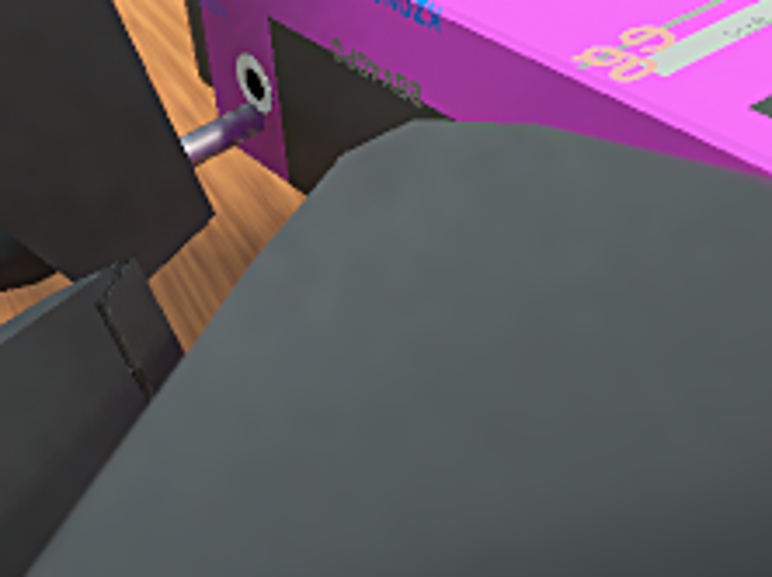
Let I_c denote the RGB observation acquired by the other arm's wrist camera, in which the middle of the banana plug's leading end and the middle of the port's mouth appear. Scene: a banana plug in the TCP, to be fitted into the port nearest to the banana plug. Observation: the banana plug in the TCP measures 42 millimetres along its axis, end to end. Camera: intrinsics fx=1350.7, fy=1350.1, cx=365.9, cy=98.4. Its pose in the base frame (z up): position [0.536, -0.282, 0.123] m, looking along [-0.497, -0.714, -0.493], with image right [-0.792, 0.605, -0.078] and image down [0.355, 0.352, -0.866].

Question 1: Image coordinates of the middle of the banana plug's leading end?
[256, 116]

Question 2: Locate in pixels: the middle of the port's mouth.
[254, 83]

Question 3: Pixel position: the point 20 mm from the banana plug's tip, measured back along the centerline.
[129, 182]

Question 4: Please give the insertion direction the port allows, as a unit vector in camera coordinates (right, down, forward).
[0.79, -0.35, 0.50]

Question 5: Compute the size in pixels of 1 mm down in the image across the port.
8.1

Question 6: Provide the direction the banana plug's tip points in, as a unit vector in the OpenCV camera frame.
[0.66, -0.36, 0.65]

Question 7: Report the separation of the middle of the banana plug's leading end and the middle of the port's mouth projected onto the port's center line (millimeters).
1.5 mm

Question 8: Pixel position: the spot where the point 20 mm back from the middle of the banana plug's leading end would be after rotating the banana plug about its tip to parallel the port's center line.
[111, 179]

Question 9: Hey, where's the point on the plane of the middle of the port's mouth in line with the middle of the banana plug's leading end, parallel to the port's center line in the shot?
[266, 112]

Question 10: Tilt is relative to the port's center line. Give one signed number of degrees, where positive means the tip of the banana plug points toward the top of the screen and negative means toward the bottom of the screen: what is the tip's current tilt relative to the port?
3

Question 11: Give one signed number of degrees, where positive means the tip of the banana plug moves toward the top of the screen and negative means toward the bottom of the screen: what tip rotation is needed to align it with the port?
-3

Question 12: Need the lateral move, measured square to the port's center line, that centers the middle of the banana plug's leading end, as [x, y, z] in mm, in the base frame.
[0.0, -2.0, 3.2]

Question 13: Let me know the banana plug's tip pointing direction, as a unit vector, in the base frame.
[-0.98, -0.19, -0.06]

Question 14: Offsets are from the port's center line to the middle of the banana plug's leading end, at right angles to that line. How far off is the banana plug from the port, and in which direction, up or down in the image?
3.8 mm down

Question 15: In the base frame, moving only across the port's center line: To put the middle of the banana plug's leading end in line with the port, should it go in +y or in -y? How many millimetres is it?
-y, 2.0 mm

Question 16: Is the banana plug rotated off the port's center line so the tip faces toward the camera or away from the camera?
away

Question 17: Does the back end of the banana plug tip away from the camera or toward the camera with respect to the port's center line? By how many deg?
toward, 11°
